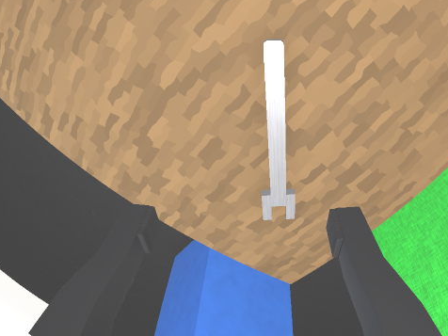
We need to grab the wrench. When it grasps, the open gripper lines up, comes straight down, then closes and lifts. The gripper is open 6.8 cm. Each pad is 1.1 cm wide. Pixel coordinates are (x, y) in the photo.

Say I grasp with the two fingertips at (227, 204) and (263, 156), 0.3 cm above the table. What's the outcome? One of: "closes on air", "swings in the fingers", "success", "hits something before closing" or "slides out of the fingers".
hits something before closing
